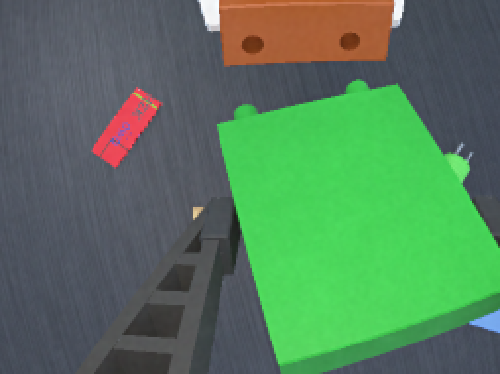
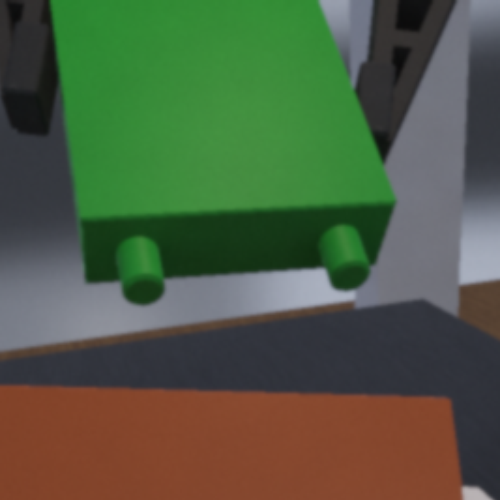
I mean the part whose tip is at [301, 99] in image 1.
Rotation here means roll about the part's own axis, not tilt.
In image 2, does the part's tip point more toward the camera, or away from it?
toward
